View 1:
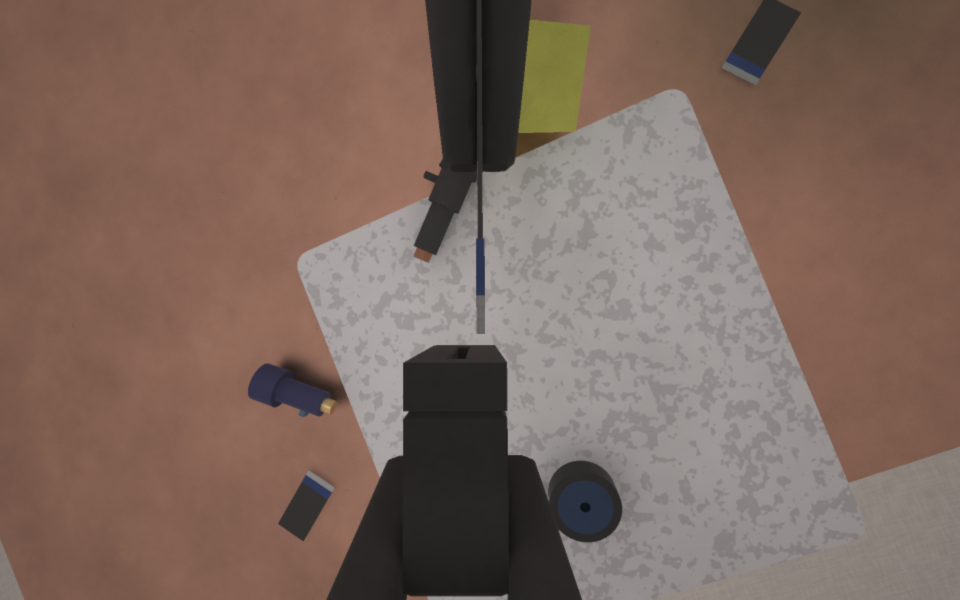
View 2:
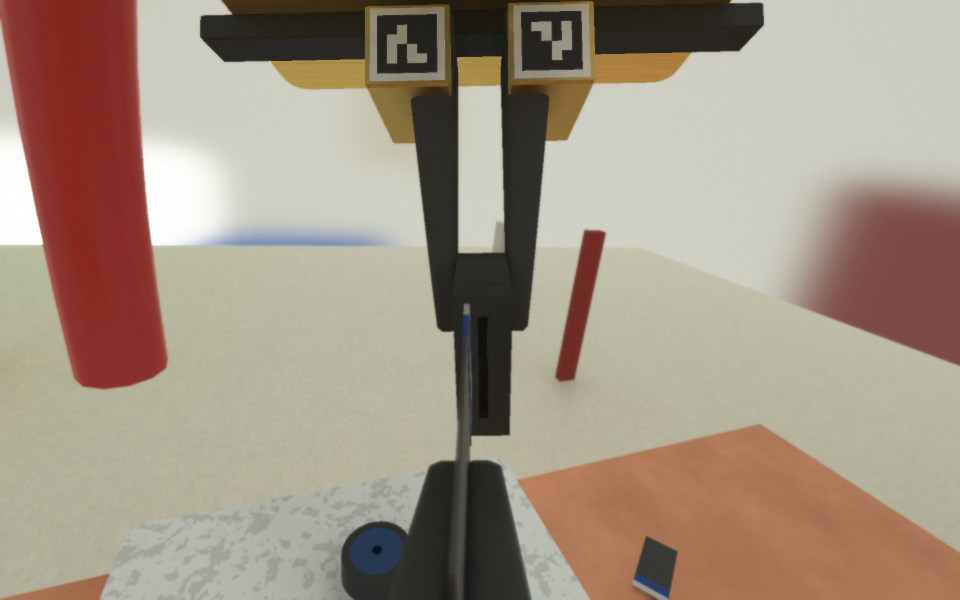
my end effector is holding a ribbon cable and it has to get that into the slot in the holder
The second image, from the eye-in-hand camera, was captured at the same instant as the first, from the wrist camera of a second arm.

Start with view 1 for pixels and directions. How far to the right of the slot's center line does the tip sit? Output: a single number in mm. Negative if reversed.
2.6

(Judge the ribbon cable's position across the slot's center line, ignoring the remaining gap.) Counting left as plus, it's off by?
-2.6 mm

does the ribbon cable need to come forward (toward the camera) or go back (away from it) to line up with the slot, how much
back, 4.7 mm

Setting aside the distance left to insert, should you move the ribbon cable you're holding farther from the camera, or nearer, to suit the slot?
Farther
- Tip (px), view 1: [480, 331]
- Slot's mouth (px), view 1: [461, 351]
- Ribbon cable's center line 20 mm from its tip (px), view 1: [479, 179]
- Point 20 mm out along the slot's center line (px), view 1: [460, 210]
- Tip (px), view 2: [468, 359]
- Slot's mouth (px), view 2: [483, 371]
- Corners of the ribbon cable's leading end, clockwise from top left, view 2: [464, 304], [469, 304], [472, 407], [467, 407]
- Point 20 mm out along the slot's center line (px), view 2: [484, 447]
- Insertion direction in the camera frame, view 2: [0.01, -0.43, 0.90]
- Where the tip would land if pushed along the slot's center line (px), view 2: [468, 350]
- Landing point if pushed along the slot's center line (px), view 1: [480, 354]
